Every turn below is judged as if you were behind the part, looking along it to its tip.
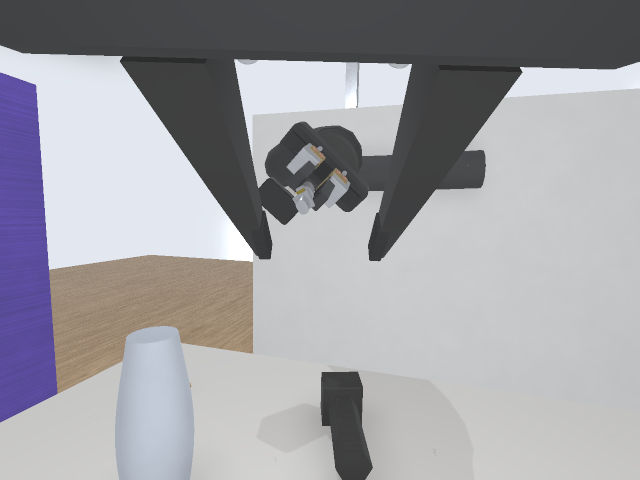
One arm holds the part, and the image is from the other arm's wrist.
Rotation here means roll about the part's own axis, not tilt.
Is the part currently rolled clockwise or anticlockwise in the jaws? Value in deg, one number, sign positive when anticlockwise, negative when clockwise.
18
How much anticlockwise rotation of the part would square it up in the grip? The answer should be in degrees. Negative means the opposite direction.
-18
